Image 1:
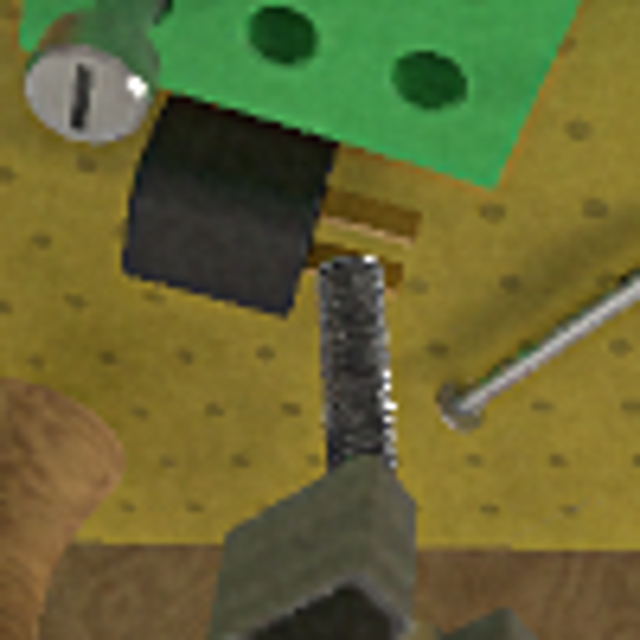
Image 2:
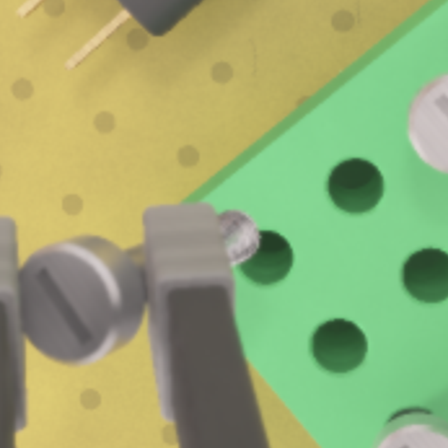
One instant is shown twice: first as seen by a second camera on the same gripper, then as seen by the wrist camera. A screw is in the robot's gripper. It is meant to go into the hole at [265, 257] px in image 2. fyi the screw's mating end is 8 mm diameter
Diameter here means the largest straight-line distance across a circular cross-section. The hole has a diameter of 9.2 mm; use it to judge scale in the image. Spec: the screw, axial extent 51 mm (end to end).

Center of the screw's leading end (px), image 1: [349, 269]
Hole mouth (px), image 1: [426, 83]
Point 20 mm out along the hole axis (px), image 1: [396, 192]
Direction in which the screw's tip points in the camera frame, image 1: [-0.08, -0.96, 0.25]
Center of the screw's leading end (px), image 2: [236, 234]
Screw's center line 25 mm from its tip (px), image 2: [159, 266]
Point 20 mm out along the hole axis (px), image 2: [262, 281]
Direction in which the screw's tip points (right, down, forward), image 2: [0.52, -0.11, 0.85]
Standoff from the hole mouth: 25.8 mm
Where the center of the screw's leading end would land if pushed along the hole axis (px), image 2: [243, 209]
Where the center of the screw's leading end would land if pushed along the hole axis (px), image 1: [391, 124]

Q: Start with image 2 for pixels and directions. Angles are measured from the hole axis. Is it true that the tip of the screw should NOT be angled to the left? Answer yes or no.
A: no

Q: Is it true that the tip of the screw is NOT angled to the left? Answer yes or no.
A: yes

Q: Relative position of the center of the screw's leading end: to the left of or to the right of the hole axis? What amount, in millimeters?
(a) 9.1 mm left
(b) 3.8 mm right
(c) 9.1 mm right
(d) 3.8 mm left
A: d

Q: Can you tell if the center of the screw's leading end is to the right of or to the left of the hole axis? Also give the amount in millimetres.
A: Left, 3.8 mm

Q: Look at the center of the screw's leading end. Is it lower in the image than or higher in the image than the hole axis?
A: Higher

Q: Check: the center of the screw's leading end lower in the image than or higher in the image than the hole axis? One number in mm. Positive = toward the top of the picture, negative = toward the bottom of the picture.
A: 8.0

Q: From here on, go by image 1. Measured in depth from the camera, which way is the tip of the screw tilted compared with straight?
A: Toward the camera

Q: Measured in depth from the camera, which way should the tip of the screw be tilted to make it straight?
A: Away from the camera
